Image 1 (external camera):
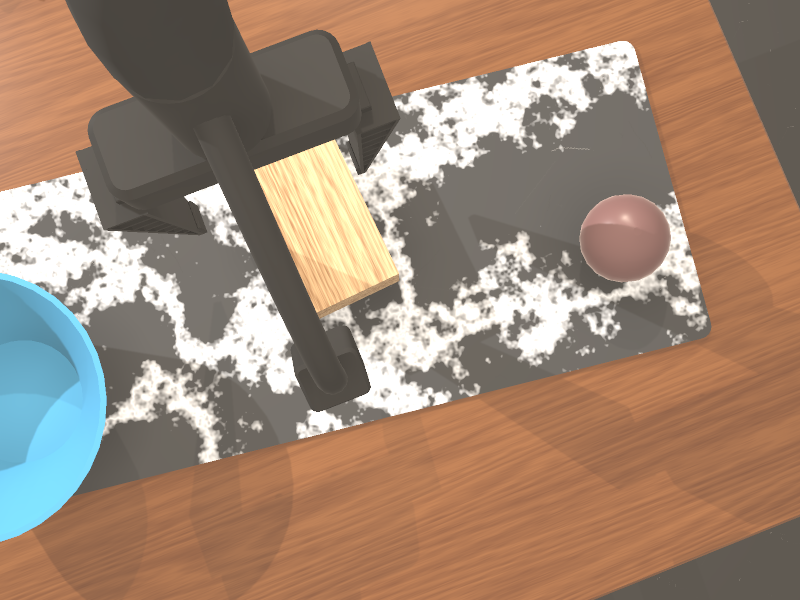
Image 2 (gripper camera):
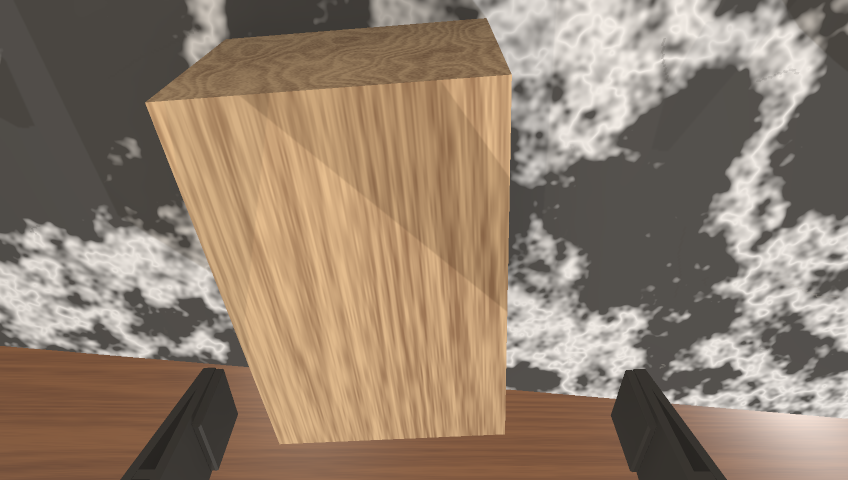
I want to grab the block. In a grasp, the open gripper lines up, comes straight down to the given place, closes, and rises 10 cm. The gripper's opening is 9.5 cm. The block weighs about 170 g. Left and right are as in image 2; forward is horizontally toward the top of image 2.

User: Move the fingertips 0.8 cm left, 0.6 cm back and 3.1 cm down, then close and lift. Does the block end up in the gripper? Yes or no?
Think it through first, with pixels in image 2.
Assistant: Open fingertips: (240, 321) and (553, 322)
Their height above the table: 1.9 cm
Way in: clear.
The fingers overlap it by 2.6 cm from their tips.
Width at the pads: 6.5 cm
Once gripped, the pads press on it about 5° from head-on.
Weight: about 170 g
Center of mass: (374, 249), 3.0 cm horizontally from the middle of where it's gripped
The pads can hold that.
Answer: Yes

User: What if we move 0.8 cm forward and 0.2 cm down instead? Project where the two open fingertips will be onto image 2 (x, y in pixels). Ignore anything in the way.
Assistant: (227, 362) and (621, 363)

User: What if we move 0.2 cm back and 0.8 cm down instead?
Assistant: (243, 370) and (605, 371)

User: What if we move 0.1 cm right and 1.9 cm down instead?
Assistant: (255, 337) and (598, 338)

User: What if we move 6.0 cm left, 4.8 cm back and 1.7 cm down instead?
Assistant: (95, 445) and (387, 446)

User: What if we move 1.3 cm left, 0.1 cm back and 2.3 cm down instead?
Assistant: (211, 329) and (545, 330)

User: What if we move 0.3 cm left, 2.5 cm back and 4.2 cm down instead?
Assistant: (276, 338) and (554, 339)

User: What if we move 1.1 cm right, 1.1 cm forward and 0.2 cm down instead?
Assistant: (272, 354) and (671, 355)
